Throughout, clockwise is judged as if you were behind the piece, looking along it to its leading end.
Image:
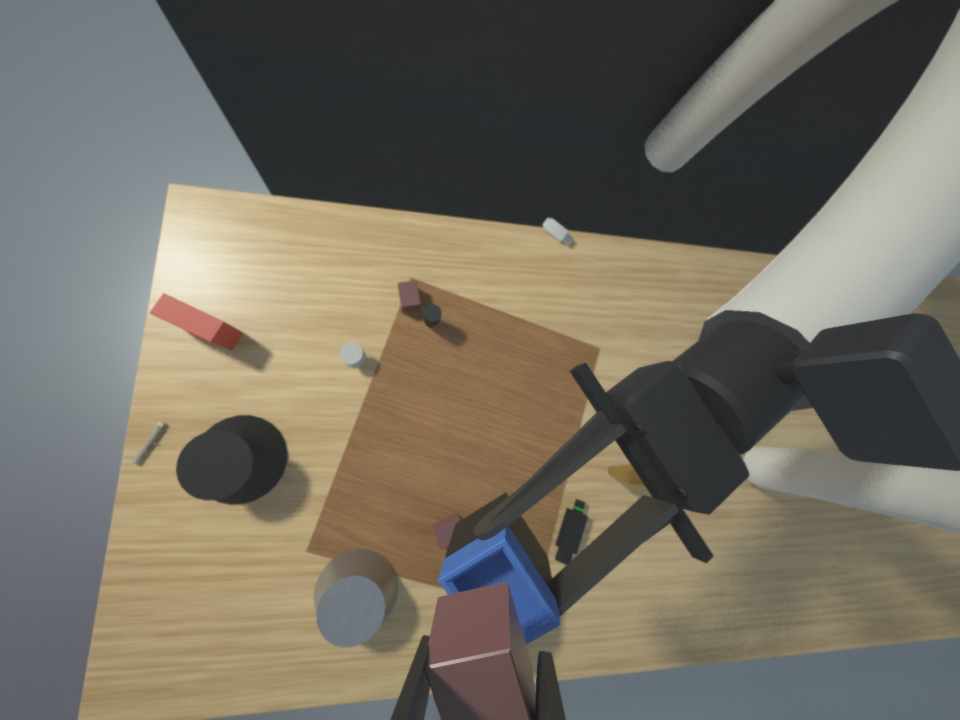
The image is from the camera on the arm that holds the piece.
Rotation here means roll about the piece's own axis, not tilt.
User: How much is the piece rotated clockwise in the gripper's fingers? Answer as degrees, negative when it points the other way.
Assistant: -19
